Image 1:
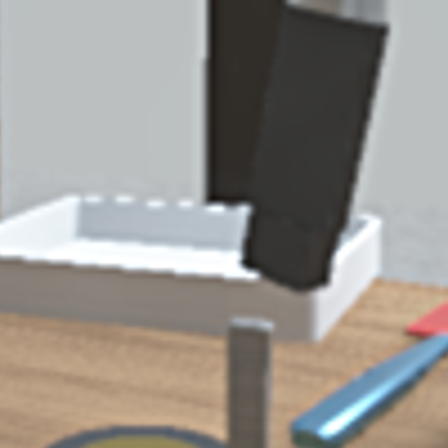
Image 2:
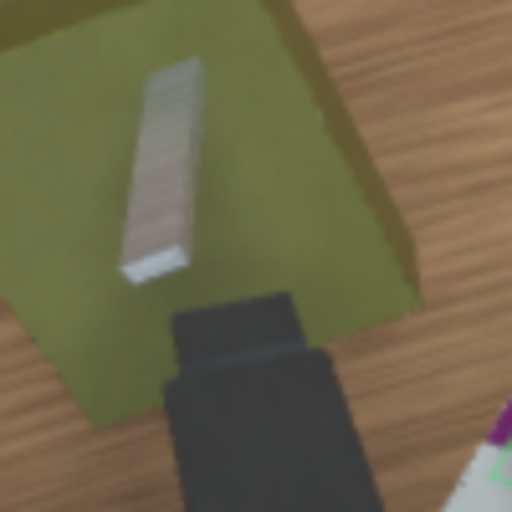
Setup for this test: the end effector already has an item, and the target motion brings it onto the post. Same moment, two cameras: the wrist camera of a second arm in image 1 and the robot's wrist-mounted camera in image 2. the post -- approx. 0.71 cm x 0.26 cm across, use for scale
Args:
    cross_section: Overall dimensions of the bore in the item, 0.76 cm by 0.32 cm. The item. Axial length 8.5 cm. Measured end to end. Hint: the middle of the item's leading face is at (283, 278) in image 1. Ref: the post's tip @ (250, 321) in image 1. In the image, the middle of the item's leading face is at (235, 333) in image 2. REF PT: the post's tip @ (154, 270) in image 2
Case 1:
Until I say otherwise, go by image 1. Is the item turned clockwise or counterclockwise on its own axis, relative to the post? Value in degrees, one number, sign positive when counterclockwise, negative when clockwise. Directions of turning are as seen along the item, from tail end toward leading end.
-19
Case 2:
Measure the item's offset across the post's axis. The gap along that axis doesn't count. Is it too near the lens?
Yes
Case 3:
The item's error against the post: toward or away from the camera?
Toward
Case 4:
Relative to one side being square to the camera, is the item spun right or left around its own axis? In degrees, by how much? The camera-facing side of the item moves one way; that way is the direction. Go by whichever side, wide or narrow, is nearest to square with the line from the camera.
Left, 34 deg
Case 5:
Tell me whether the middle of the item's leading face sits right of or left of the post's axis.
Right
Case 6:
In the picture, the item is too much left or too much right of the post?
Too much right
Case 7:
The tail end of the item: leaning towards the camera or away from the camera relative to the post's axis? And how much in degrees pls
Towards, 4 deg
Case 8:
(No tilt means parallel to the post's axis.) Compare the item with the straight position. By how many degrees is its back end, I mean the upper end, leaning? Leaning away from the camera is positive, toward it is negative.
-4°
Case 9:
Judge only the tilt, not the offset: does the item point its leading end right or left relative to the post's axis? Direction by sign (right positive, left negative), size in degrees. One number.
-10
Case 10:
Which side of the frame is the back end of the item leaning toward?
Right
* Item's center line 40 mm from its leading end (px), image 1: (334, 25)
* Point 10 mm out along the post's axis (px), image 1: (251, 260)
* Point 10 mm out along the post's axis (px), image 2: (148, 324)
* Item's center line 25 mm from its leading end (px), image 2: (273, 472)
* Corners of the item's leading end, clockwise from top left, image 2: (168, 312), (290, 289), (298, 353), (180, 377)
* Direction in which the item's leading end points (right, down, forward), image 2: [-0.33, -0.46, 0.82]
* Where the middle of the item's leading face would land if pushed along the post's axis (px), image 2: (237, 284)
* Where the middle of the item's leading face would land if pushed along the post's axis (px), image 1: (281, 334)
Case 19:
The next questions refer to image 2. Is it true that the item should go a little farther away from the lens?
No
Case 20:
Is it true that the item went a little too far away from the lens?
Yes
